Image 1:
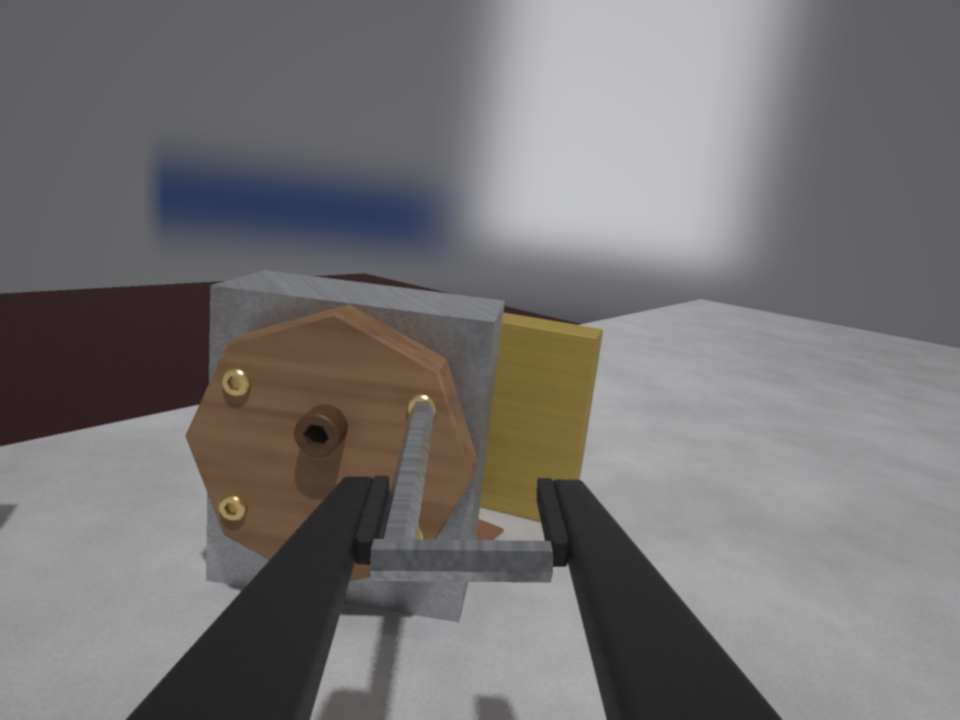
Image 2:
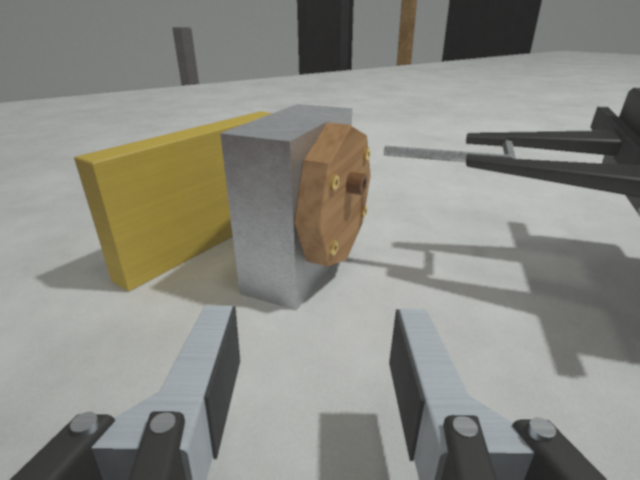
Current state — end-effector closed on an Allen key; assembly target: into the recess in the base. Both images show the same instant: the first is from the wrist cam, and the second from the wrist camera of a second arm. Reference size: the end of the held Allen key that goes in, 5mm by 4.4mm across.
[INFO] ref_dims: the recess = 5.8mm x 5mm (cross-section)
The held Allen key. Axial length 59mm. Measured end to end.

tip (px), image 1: (422, 411)
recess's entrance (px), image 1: (315, 436)
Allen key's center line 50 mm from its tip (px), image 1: (398, 533)
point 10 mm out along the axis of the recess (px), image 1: (298, 453)
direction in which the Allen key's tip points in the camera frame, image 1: [-0.02, -0.25, 0.97]
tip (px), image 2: (384, 150)
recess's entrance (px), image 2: (364, 184)
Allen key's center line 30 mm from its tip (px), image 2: (449, 155)
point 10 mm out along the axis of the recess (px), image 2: (386, 187)
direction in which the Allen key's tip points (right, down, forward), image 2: [-0.96, -0.13, 0.25]
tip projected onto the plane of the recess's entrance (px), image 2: (380, 150)
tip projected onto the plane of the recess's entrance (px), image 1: (424, 408)
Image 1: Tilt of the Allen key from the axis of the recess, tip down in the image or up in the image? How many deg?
up, 1°
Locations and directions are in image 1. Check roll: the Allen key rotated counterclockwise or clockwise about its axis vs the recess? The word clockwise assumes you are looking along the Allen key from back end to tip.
counterclockwise
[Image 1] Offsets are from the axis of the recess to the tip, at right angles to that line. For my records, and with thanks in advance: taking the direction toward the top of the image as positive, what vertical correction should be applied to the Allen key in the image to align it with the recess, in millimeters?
-7.0 mm
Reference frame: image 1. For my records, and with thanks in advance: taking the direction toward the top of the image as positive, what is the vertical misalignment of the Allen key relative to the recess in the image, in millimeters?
+7.0 mm
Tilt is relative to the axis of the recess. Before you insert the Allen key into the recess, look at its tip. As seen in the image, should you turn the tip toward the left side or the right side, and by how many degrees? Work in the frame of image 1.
The right side, 7 degrees
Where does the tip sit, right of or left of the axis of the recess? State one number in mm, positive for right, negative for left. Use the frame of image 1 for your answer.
+23.6
